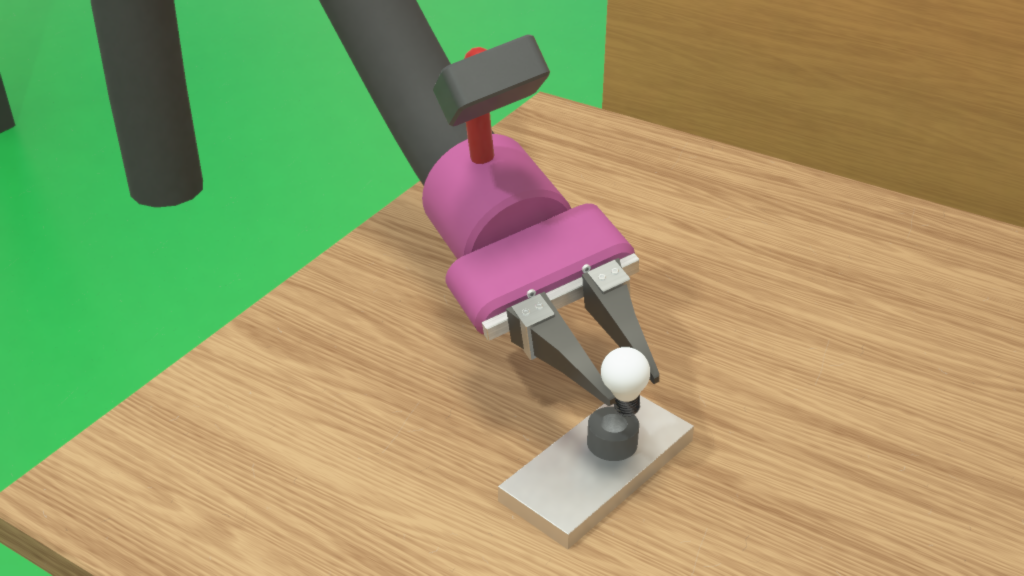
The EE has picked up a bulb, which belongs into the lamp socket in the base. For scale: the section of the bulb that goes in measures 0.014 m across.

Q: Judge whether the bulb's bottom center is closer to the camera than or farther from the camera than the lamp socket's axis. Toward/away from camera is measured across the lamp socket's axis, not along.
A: Closer
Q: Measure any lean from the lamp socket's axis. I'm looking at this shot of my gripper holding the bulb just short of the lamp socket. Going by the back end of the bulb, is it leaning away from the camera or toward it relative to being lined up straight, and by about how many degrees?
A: Toward the camera, 12°
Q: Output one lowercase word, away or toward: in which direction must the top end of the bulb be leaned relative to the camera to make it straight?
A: away
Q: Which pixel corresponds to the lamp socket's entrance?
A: (613, 423)
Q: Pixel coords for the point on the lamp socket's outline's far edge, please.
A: (614, 413)
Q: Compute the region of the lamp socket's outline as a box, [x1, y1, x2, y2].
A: [600, 413, 627, 432]
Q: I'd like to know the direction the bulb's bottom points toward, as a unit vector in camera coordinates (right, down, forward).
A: [0.10, 0.67, 0.73]
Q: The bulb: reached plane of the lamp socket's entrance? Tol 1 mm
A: No
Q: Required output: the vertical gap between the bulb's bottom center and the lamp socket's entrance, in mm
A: 22.6 mm
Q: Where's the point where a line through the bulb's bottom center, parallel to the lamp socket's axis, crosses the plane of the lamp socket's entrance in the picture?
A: (624, 438)
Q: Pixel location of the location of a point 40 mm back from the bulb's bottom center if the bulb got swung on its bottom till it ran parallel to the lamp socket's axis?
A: (631, 347)
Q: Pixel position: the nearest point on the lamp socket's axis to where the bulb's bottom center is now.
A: (615, 391)
